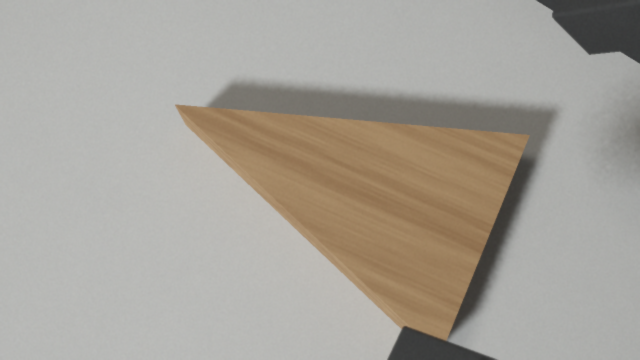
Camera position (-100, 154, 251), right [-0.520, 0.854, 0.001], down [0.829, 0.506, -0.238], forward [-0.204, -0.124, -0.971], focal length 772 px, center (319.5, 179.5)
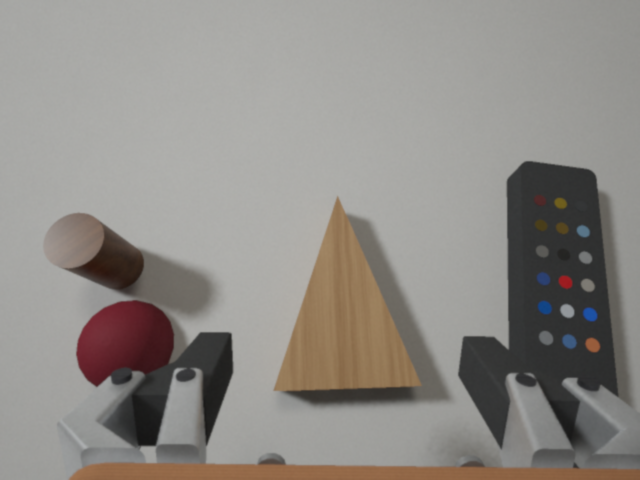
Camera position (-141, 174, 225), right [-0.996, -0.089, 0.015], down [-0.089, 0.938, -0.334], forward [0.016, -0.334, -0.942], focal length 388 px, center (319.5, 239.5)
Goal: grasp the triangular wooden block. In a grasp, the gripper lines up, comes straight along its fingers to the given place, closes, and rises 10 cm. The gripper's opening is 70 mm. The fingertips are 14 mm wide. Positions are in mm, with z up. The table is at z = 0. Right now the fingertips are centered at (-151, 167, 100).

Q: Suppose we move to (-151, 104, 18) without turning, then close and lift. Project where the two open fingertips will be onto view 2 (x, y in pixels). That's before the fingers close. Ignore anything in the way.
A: (281, 245) and (405, 247)

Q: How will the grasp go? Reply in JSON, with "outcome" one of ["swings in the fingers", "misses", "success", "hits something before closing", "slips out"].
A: {"outcome": "success"}

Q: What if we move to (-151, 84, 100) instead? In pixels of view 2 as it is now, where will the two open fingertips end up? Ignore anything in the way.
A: (268, 126) and (453, 130)

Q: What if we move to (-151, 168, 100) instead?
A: (232, 356) and (460, 360)

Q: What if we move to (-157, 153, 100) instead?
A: (261, 309) and (479, 313)

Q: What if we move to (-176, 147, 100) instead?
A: (320, 297) and (536, 300)

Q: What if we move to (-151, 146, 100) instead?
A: (243, 288) and (458, 291)

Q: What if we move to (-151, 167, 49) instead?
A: (256, 360) and (418, 362)

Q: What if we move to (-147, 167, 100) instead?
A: (220, 353) and (448, 357)

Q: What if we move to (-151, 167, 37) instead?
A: (259, 361) and (411, 363)
